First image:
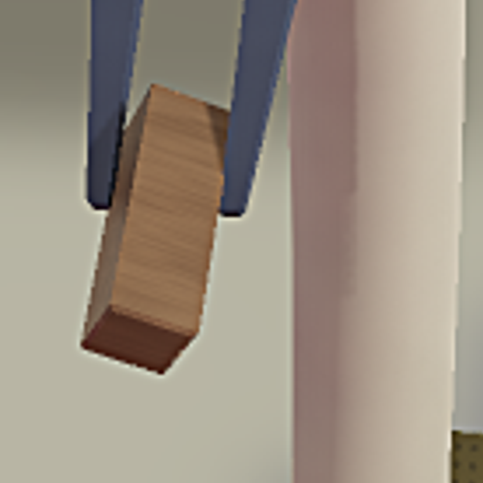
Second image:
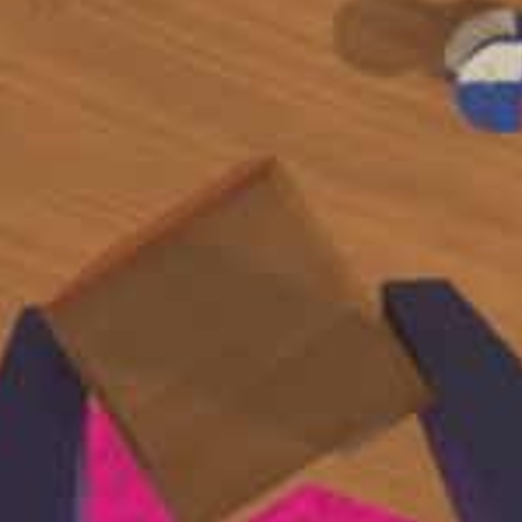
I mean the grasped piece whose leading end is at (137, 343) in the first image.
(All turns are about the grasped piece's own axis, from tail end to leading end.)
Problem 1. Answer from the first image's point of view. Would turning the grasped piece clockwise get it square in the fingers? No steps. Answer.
No
